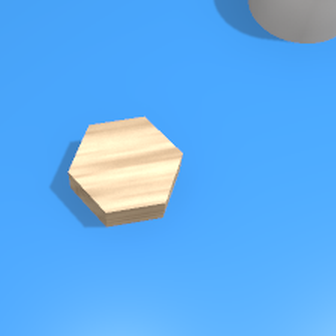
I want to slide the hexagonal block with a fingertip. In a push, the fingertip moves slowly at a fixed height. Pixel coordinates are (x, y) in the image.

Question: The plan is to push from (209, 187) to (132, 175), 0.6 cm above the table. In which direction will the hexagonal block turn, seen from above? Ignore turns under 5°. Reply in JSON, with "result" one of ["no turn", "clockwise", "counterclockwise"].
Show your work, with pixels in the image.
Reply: In the image, it goes mostly left.
The center of mass is at (125, 171).
The push's line passes through the center of mass.
Pushing left, through the center of mass, slides it with almost no turn.
Answer: {"result": "no turn"}
